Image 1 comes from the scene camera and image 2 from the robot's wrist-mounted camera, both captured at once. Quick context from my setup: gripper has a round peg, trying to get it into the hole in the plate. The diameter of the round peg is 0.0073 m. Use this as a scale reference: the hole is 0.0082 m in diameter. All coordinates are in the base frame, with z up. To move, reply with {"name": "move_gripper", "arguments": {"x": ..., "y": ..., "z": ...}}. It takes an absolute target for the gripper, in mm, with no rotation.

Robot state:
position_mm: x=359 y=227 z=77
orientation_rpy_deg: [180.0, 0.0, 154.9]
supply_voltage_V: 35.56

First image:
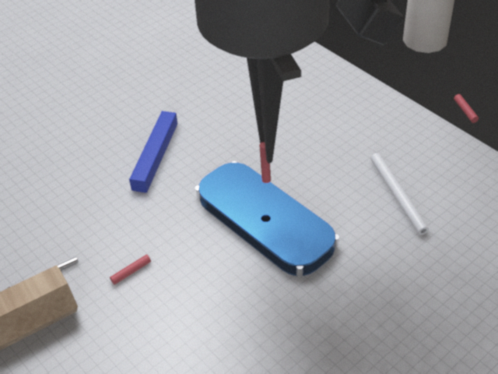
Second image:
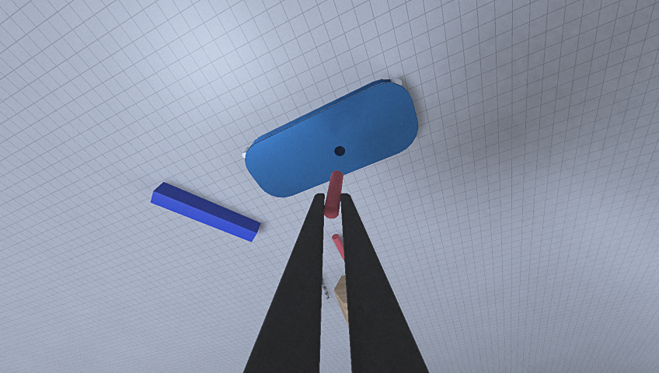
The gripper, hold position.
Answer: {"name": "move_gripper", "arguments": {"x": 359, "y": 227, "z": 77}}

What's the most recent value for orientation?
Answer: [180.0, 0.0, 154.9]
